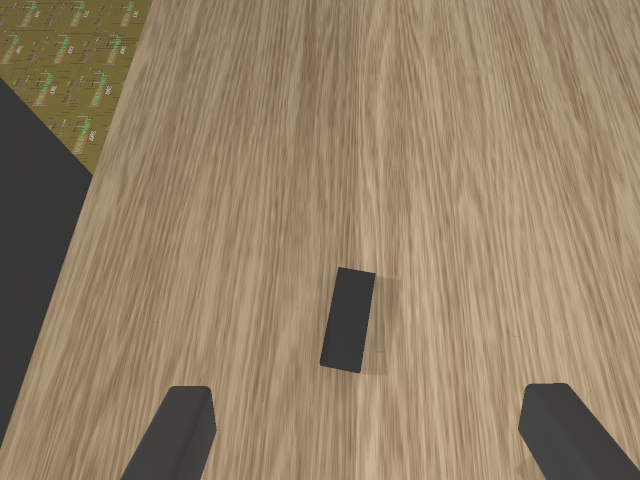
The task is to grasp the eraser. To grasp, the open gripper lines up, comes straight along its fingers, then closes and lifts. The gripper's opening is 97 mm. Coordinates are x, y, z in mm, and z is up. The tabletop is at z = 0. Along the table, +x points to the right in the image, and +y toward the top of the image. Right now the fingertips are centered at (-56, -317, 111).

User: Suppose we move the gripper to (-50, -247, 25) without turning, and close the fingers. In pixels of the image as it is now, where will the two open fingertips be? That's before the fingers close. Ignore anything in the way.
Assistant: (277, 287) and (444, 284)

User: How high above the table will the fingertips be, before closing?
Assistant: 25 mm

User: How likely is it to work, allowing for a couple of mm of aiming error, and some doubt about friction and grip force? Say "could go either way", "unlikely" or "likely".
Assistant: unlikely

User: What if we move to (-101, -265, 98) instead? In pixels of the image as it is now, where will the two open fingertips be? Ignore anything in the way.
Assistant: (128, 274) and (365, 270)

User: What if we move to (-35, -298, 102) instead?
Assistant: (286, 352) and (559, 349)
